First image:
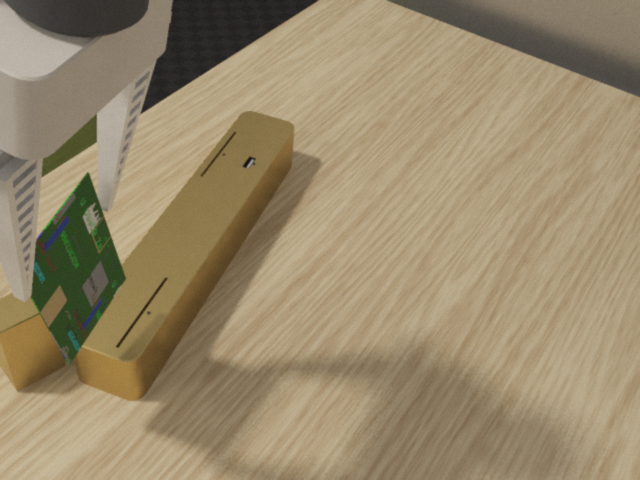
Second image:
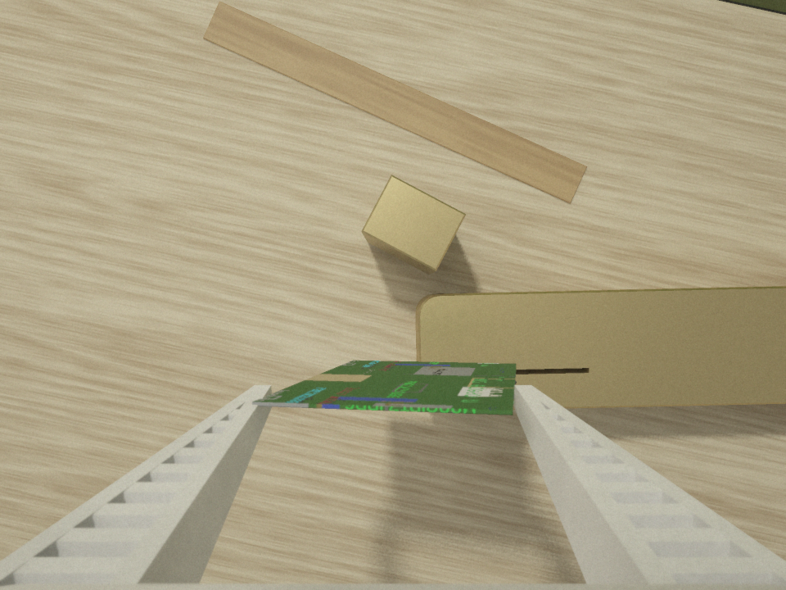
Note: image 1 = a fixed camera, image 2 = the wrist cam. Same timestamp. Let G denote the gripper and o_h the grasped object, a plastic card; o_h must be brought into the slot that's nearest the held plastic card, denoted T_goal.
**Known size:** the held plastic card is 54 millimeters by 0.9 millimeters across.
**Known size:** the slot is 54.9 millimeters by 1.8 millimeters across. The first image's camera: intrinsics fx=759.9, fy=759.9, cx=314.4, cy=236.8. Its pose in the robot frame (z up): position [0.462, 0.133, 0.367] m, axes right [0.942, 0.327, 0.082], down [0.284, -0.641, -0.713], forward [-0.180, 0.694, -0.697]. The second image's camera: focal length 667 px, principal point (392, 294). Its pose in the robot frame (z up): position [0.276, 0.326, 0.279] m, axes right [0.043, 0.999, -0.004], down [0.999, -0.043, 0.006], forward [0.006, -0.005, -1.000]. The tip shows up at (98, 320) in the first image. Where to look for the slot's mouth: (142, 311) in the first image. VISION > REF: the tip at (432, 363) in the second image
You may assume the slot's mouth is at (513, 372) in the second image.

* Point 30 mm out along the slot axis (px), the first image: (138, 274)
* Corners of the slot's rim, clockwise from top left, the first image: (164, 277), (167, 278), (118, 347), (115, 346)
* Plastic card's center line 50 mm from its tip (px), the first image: (74, 265)
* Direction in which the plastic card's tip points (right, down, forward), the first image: [-0.01, 0.58, 0.81]
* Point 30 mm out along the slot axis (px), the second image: (529, 383)
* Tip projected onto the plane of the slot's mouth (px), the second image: (429, 356)
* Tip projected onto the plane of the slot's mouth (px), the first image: (103, 347)

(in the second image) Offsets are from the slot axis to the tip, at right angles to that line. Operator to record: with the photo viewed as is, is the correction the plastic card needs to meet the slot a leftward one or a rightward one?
Rightward

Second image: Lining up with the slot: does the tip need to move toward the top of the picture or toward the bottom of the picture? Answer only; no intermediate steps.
Down

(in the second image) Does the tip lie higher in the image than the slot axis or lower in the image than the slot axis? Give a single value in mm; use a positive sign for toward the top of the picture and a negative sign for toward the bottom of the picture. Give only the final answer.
6

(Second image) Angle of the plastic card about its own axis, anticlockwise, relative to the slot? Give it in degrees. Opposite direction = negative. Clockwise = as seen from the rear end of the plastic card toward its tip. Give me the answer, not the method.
-1.3

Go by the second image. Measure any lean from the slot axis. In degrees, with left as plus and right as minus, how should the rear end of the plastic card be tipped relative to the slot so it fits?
-10.7°

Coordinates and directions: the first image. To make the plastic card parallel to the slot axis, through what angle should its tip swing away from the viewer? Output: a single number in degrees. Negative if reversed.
-8.5

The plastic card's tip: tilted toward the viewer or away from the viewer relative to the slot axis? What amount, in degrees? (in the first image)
Away, 8.5°

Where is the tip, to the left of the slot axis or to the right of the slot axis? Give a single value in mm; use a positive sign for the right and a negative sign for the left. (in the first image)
-23

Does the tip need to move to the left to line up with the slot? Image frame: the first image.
No
